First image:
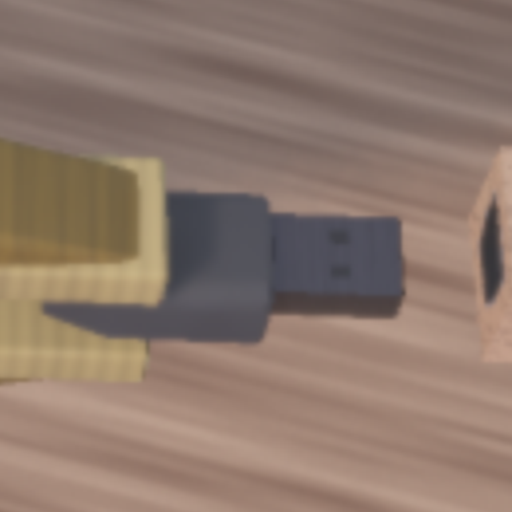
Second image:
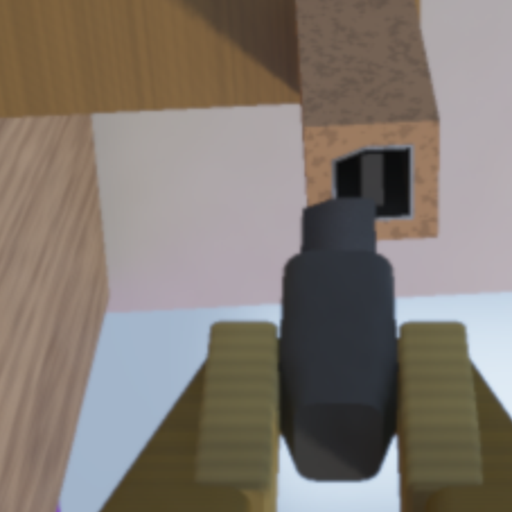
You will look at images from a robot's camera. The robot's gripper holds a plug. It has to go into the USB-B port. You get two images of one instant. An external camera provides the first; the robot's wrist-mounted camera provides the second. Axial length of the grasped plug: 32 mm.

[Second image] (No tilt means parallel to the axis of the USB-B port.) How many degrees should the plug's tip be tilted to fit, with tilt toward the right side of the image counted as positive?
-2.8°
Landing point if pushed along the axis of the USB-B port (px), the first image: (482, 277)
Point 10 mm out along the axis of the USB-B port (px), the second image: (380, 239)
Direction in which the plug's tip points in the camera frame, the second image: [0.00, -0.56, 0.83]
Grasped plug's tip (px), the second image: (338, 230)
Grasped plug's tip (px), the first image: (397, 274)
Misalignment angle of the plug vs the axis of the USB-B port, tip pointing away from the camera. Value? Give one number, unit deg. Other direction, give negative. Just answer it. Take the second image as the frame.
1.9
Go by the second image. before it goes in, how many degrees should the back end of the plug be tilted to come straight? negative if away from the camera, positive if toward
-1.9°
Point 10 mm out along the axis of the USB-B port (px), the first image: (381, 250)
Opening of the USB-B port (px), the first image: (491, 254)
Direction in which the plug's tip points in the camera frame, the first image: [1.00, 0.03, -0.07]
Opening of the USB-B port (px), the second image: (373, 184)
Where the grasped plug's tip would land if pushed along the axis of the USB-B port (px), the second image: (334, 187)
